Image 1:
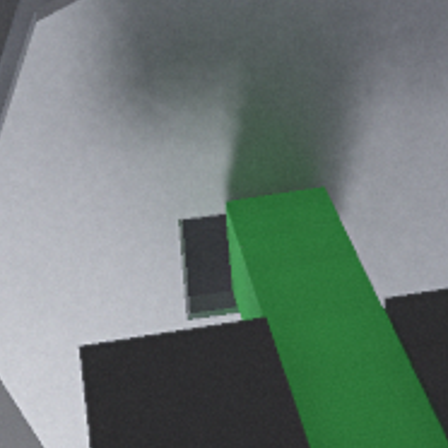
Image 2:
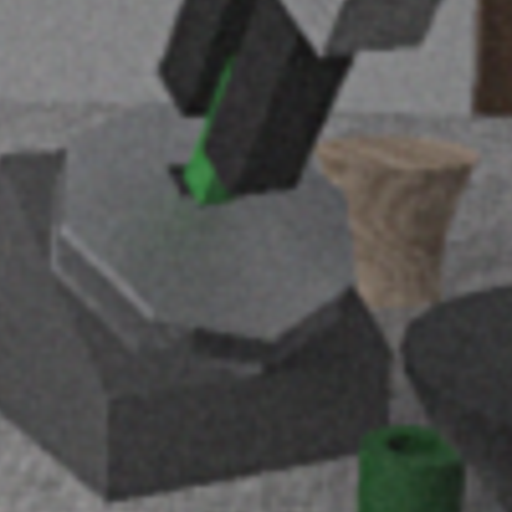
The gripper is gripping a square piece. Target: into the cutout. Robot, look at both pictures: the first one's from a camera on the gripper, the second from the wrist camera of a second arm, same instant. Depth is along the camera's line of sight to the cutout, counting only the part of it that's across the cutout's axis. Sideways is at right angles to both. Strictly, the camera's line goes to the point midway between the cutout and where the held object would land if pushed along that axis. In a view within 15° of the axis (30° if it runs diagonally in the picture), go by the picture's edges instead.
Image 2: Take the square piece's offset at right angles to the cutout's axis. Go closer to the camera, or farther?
Farther.
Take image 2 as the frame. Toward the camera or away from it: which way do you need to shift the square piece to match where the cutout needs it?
Away
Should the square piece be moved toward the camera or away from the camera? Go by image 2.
away from the camera
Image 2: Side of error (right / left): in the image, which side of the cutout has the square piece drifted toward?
Right
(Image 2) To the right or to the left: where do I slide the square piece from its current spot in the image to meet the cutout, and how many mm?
To the left, 3.9 mm
